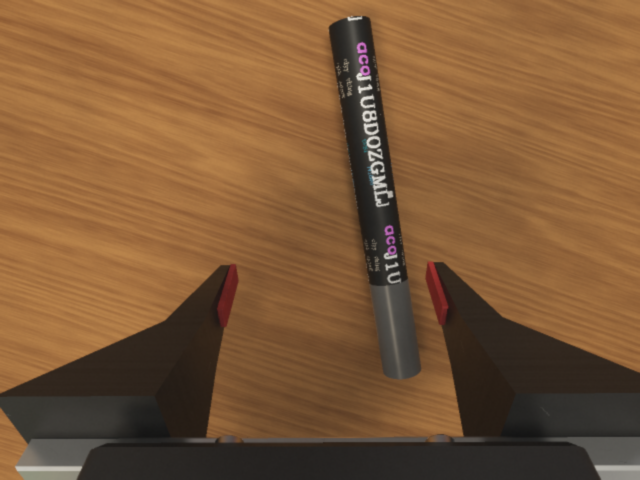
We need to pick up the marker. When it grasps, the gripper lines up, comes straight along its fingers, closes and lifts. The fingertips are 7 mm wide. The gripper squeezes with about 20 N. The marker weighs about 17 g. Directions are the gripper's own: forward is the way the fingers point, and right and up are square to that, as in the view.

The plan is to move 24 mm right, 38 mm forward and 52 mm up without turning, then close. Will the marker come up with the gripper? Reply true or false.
false

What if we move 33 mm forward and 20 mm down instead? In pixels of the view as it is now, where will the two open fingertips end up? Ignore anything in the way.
(259, 259) and (403, 257)

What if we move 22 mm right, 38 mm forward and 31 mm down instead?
(315, 273) and (452, 271)

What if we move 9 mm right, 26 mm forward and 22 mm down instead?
(280, 274) and (429, 272)

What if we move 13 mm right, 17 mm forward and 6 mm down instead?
(286, 254) and (453, 251)
